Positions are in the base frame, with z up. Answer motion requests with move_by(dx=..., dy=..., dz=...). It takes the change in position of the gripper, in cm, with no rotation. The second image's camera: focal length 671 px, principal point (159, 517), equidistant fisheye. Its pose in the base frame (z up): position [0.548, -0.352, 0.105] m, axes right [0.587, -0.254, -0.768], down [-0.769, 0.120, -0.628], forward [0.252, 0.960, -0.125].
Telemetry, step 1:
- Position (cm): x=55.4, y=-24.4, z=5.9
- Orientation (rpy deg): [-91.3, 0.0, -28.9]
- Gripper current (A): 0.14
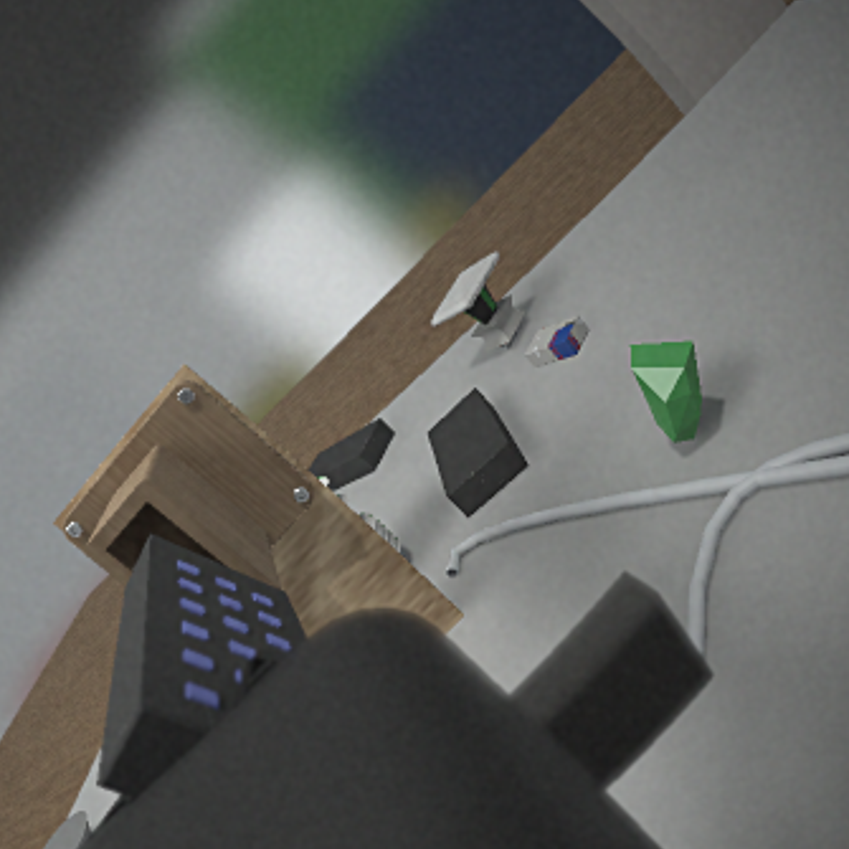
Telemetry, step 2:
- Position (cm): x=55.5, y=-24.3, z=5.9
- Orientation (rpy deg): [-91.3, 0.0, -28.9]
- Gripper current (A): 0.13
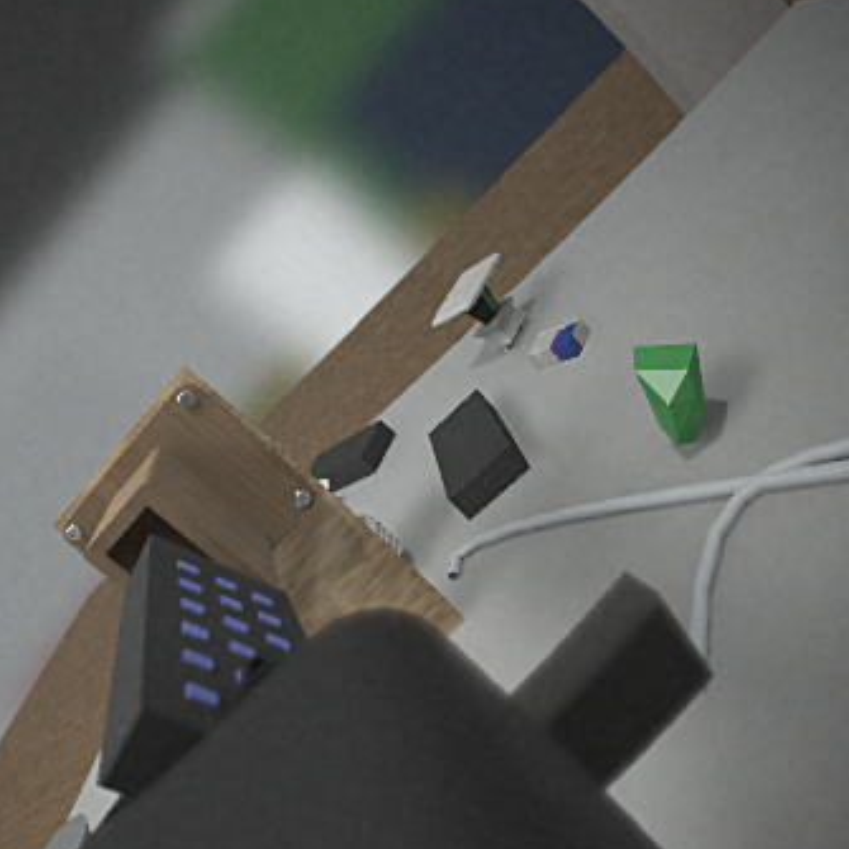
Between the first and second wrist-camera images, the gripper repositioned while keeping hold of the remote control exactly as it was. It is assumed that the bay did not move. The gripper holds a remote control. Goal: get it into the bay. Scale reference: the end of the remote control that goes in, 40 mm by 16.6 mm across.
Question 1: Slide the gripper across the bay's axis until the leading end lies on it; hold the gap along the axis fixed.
move_by(dx=-0.2, dy=0.1, dz=0.6)

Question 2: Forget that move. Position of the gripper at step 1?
x=55.4, y=-24.4, z=5.9

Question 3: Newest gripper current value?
0.13 A
